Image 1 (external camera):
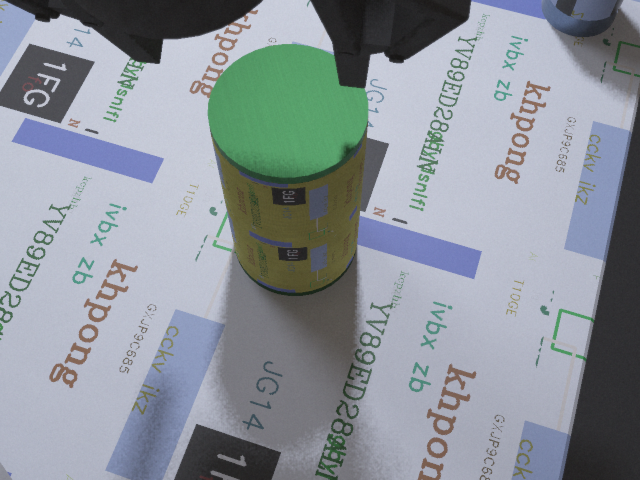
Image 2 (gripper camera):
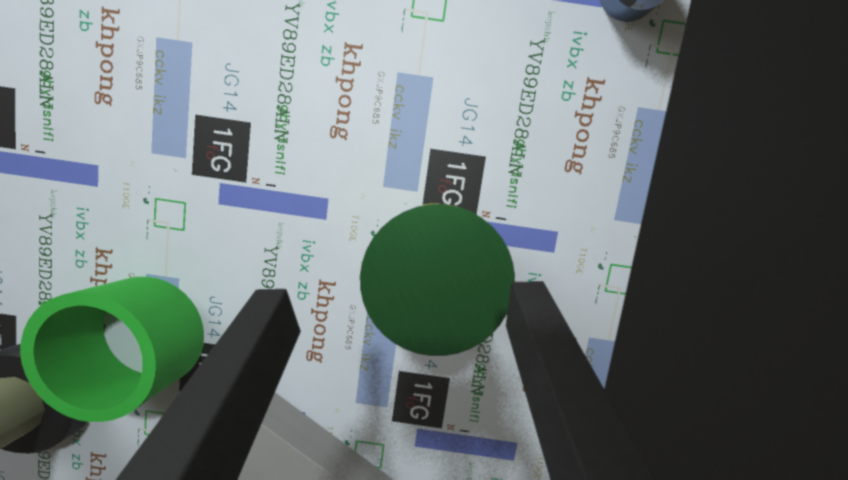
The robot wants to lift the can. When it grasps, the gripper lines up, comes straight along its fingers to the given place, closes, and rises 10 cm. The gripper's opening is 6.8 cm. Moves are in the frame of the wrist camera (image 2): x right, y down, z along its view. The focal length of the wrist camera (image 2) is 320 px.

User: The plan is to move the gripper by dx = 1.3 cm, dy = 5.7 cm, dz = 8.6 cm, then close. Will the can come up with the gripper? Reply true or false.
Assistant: false
